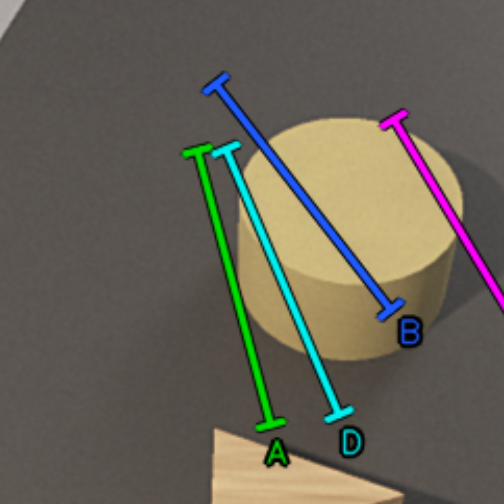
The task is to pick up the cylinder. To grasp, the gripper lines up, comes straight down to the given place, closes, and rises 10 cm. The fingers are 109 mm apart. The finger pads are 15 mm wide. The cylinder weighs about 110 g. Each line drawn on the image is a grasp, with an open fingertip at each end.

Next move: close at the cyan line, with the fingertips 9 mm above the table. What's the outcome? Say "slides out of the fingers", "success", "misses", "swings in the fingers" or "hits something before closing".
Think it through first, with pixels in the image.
Open fingertips: [225, 149] and [339, 414]
Way in: clear.
The fingers overlap it by 28 mm from their tips.
Width at the pads: 60 mm
Once gripped, the pads press on it about 15° from head-on.
Weight: about 110 g
Center of mass: [345, 237], 22 mm horizontally from the middle of where it's gripped
The pads can hold that.
Answer: success
